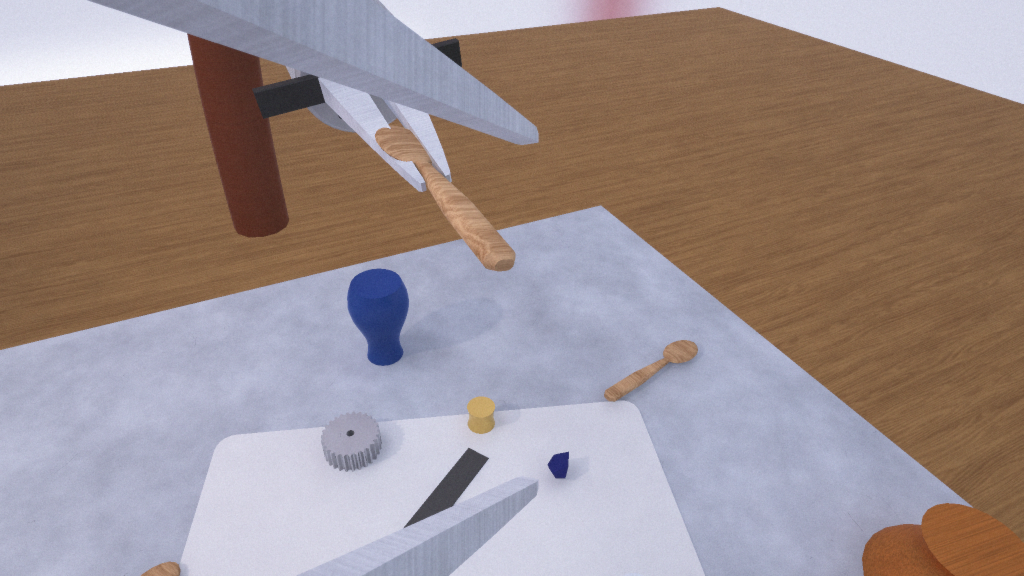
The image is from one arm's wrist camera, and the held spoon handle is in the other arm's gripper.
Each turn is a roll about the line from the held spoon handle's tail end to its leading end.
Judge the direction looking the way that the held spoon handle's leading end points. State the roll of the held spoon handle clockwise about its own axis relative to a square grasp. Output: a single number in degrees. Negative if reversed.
-20
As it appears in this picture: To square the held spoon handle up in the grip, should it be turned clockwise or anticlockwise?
anticlockwise
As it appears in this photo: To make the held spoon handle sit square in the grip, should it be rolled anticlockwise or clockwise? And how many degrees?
20° anticlockwise
